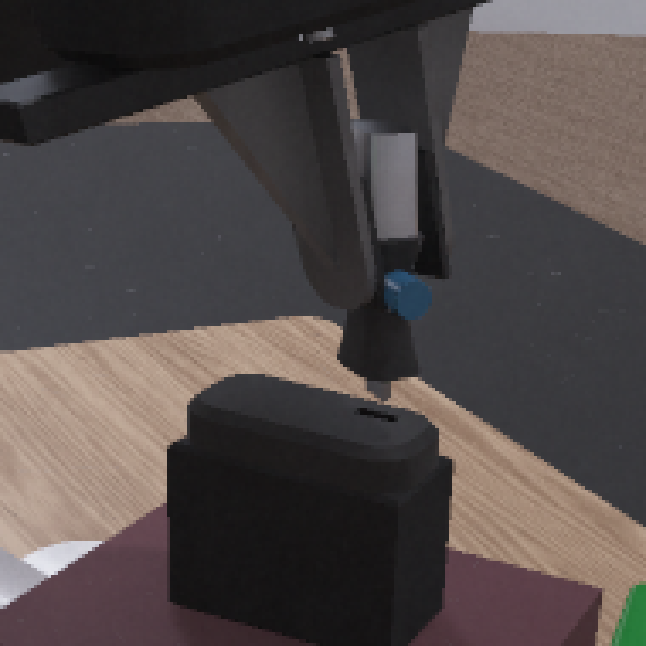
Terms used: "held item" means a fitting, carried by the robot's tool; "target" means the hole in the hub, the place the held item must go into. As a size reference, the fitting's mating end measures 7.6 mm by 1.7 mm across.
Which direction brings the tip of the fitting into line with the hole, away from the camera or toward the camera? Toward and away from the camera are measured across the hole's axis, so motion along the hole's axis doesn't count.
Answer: away

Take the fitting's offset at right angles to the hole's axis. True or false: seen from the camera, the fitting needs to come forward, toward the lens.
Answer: False

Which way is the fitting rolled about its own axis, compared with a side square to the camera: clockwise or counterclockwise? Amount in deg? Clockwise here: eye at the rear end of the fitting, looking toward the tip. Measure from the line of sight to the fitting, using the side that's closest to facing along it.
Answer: Hard to tell from this view: somewhere between 21° counterclockwise and 59° counterclockwise. A closer look or another angle would help.

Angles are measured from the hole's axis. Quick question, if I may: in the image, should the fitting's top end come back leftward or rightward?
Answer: It should come back 2° rightward.

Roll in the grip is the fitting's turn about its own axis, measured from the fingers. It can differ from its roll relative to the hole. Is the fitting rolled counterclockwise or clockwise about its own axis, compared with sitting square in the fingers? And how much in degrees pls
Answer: Unclear from this view: somewhere between 43° clockwise and 5° clockwise. A closer look or another angle would help.

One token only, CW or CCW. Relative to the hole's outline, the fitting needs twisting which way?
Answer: CCW

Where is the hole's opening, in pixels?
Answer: (376,414)

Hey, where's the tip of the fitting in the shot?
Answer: (377,394)

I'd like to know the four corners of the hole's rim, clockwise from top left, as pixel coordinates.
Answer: (353,411), (359,407), (399,417), (393,421)

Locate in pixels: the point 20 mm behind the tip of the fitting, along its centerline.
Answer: (378,292)

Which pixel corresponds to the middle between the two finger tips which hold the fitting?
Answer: (385,287)

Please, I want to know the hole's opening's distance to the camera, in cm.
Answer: 28.9 cm

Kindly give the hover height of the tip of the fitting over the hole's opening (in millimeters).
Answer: 6.2 mm

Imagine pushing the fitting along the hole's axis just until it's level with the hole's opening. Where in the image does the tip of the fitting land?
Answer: (376,425)

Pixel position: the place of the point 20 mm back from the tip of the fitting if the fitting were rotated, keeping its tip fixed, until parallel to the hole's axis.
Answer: (382,293)
